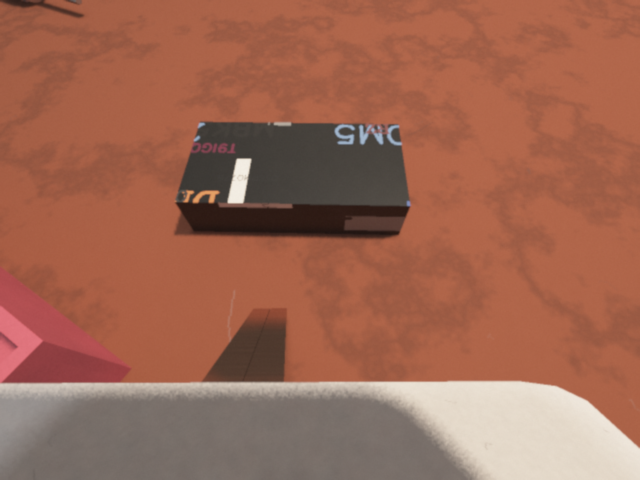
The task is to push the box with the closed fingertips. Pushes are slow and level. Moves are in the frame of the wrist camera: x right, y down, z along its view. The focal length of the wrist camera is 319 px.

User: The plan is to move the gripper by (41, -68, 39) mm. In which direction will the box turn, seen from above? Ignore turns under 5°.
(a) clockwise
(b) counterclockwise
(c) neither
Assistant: b

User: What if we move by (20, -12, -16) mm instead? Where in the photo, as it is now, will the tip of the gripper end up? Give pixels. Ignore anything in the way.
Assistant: (325, 295)

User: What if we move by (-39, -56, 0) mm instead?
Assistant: (167, 170)

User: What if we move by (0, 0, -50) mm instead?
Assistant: (235, 379)

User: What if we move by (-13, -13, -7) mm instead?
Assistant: (231, 287)

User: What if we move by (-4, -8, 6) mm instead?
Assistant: (263, 295)
